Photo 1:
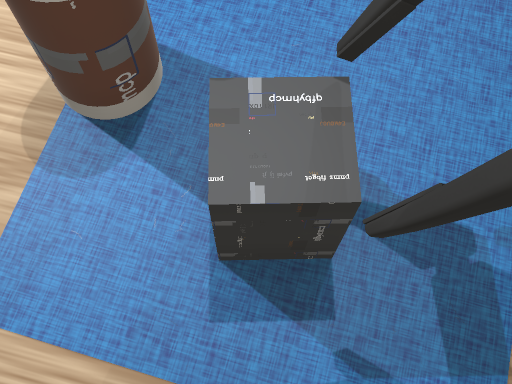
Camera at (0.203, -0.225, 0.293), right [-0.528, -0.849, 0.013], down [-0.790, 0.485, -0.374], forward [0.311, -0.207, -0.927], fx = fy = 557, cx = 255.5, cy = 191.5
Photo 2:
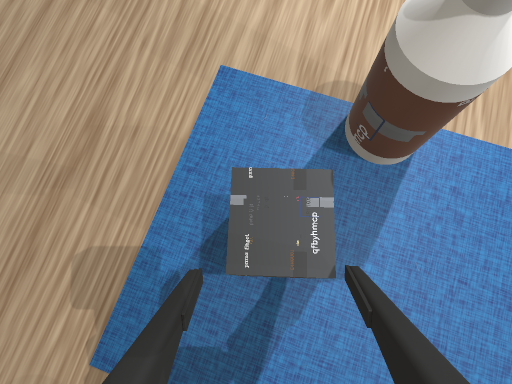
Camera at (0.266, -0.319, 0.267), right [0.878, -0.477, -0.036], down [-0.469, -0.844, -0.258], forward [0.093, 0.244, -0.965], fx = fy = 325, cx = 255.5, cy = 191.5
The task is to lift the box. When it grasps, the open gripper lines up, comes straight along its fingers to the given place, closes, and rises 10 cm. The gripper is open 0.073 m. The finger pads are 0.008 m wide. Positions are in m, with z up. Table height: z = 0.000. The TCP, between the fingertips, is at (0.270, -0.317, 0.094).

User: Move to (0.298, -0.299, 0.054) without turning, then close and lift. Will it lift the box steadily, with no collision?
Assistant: No.

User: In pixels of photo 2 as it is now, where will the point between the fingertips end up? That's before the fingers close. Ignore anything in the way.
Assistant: (296, 227)
